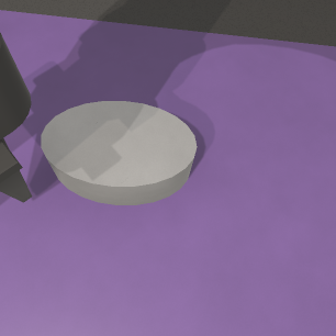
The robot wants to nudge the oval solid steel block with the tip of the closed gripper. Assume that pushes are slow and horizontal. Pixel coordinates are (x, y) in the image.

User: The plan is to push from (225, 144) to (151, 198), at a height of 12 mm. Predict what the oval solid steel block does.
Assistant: It slides, and turns clockwise by about 30° (seen from above).

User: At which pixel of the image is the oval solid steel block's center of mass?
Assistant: (120, 153)

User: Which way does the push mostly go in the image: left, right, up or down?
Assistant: left
